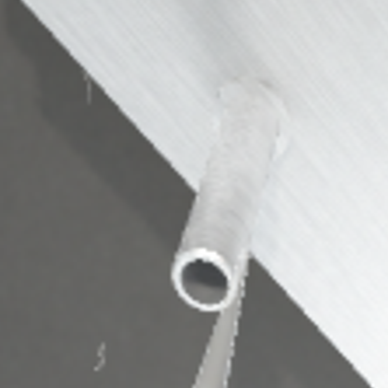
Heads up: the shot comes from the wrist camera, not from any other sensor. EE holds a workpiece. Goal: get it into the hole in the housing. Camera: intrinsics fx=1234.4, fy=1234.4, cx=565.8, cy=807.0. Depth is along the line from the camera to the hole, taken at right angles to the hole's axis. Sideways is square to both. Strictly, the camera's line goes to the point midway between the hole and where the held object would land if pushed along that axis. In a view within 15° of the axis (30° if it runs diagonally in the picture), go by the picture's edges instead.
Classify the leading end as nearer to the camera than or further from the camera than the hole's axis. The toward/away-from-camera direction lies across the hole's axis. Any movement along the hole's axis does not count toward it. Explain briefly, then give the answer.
Leading end at (245, 253), hole at (204, 282)
Gap along the axis ≈ 11.2 mm
Pushed straight in, it lands at (255, 214)
Its miss has a component of 82.9 px nearer to the camera
Scale that way ≈ 6.19 px/mm
Offset = 82.9 / 6.19 = 13.4 mm
So: nearer

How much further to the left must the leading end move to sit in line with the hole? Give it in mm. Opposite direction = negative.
4.3
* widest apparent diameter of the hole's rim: 53 px
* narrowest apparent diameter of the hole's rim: 42 px
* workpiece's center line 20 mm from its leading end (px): (225, 331)
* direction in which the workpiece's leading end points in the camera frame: [-0.03, -0.78, 0.62]
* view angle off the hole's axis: 31°
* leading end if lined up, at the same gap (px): (193, 322)
